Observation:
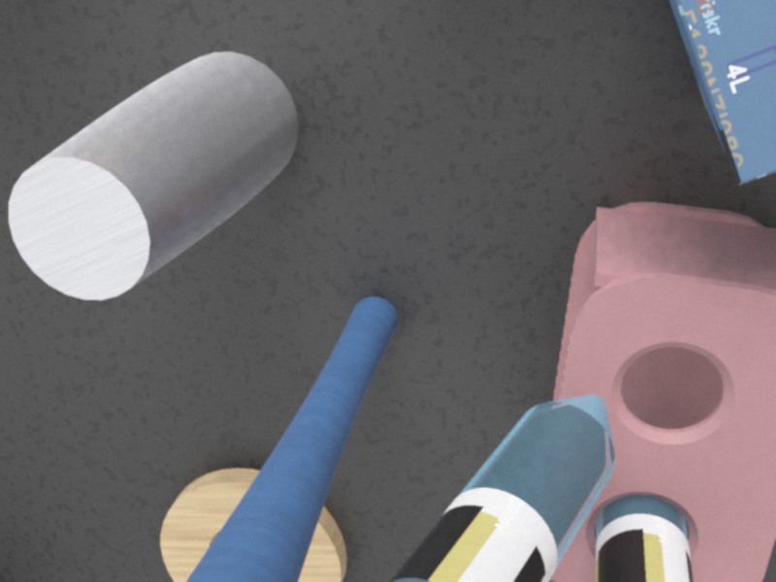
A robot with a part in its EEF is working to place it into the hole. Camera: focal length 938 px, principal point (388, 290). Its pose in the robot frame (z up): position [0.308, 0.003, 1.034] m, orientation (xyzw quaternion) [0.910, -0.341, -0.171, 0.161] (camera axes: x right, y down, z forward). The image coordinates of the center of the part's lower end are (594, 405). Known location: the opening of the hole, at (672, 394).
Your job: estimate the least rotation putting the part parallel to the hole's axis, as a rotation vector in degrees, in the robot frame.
[12, 13, 0]
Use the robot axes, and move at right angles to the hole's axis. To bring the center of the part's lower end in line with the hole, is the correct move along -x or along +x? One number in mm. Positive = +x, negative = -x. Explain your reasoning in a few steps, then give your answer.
Move right ≈ 16.3 mm, along [0.82, -0.57, 0.00]
Move farther from the camera ≈ 0.9 mm, along [-0.57, -0.82, 0.00]
x: 16.3 × 0.82 + 0.9 × -0.57 = 12.9 mm
Final answer: 12.9
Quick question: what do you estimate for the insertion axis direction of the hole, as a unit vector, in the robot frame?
[0.00, 0.00, -1.00]
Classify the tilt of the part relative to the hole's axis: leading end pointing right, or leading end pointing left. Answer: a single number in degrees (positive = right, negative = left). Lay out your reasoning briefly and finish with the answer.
Leading end at (594, 405)
50 mm back along its center line: (500, 539)
If it were straight, that would be at (592, 559)
The difference has a component of 91.7 px left
At about 5.92 px/mm, that's 91.7 / 5.92 = 15.5 mm
Its back end leans asin(15.5 / 50) = 18° that way, so its leading end points right
Final answer: 18
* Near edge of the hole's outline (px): (670, 350)
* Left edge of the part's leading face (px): (583, 403)
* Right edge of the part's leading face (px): (606, 406)
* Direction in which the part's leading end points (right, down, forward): [0.50, -0.37, 0.78]
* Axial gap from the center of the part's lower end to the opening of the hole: 5.1 mm
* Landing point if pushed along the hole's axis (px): (594, 393)
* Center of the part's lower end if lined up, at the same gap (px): (673, 406)
